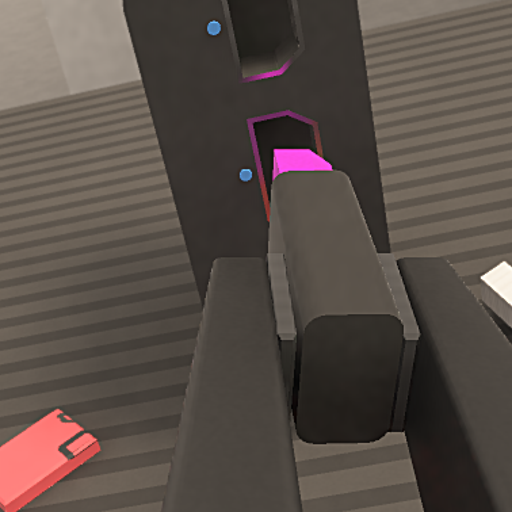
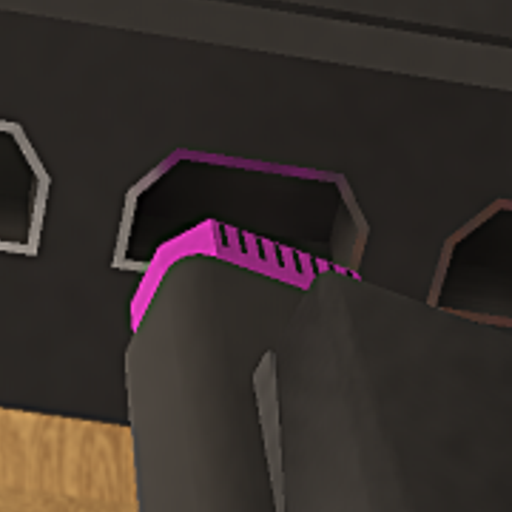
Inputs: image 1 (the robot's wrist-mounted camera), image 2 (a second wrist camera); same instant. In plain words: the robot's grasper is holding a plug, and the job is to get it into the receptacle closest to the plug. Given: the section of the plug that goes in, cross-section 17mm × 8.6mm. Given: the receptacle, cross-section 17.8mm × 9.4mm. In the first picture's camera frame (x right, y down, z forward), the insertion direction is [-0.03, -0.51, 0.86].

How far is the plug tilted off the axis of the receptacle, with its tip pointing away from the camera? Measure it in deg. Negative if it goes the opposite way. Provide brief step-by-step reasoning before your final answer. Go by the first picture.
Tip at (299, 198)
30 mm back along its center line: (330, 314)
If it were straight, that would be at (329, 311)
The difference has a component of 3.6 px farther from the camera
At about 6.4 px/mm, that's 3.6 / 6.4 = 0.6 mm
Its back end leans asin(0.6 / 30) = 1° that way, so its tip points closer to the camera
Answer: -1
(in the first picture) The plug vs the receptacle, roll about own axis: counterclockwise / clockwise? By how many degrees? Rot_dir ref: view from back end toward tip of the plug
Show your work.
Across its tip, its midline runs from (271, 198) to (327, 197)
Matched to the receptacle, that would run from (271, 204) to (326, 192)
So it's rolled about 13° clockwise
Answer: 13° clockwise
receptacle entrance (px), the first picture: (290, 164)
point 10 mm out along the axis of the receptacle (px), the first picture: (298, 193)
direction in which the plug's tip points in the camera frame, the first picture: [-0.03, -0.53, 0.85]
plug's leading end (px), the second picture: (259, 292)
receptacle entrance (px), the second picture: (245, 223)
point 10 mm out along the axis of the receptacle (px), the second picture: (256, 283)
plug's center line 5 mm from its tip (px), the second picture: (266, 326)
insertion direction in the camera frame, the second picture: [0.01, -0.50, 0.86]
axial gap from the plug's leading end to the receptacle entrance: 11.5 mm
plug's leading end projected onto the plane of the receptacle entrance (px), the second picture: (246, 224)
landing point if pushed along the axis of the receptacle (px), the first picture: (290, 165)
